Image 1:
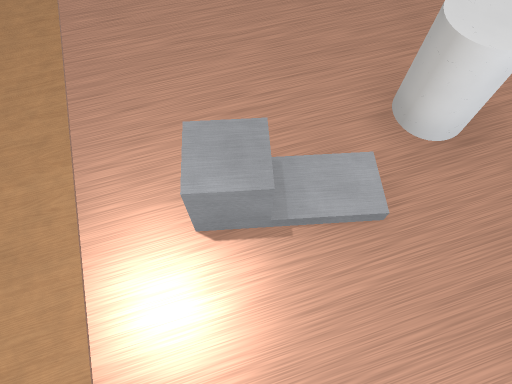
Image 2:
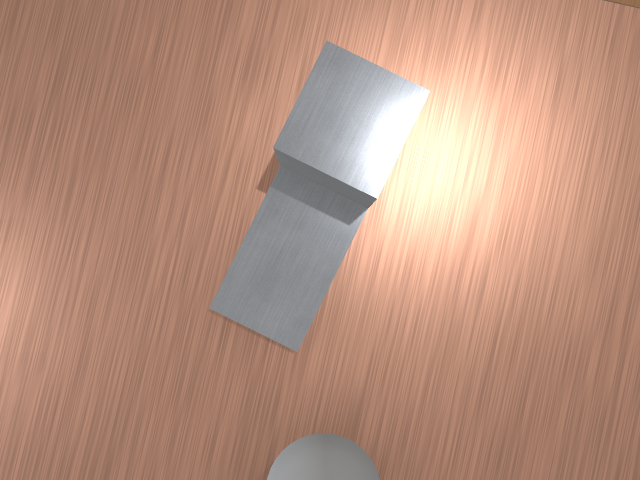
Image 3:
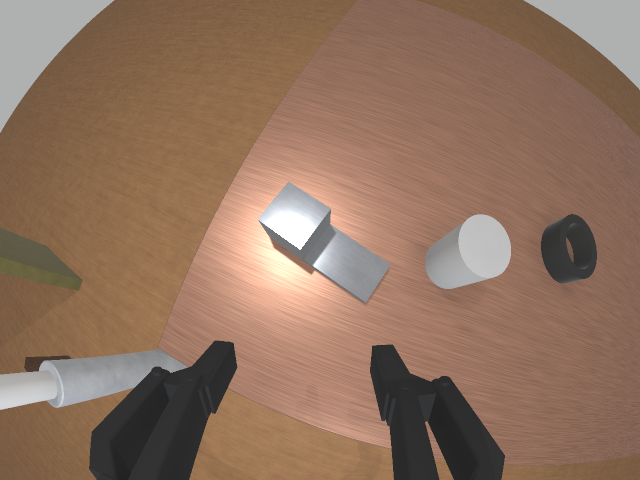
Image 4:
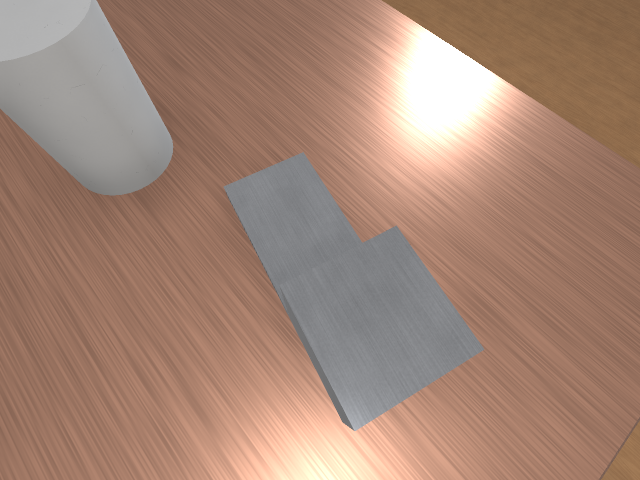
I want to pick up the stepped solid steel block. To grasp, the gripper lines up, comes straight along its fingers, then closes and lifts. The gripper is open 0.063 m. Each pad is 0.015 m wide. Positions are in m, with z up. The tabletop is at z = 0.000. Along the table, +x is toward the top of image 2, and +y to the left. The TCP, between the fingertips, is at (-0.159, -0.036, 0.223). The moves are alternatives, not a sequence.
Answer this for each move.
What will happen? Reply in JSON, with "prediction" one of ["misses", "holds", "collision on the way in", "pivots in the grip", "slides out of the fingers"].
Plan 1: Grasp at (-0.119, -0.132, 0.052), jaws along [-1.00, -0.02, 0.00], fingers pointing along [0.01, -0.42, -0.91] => {"prediction": "slides out of the fingers"}
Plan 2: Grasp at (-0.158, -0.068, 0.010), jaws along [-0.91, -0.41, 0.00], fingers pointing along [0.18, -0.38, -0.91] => {"prediction": "collision on the way in"}
